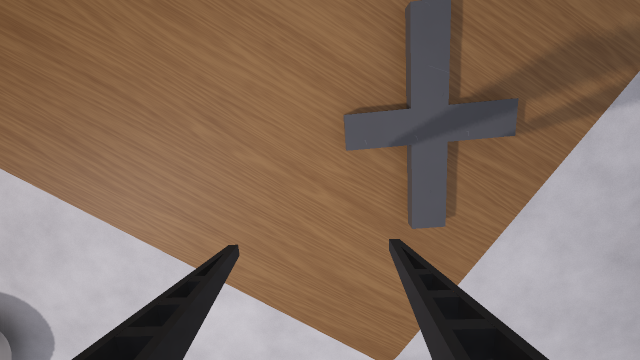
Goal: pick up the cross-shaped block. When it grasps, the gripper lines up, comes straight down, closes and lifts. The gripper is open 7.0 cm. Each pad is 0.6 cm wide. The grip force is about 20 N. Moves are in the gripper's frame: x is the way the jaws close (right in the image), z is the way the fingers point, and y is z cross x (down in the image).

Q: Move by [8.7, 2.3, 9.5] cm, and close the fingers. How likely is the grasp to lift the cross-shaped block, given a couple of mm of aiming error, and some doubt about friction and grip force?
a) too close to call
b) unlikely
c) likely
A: c
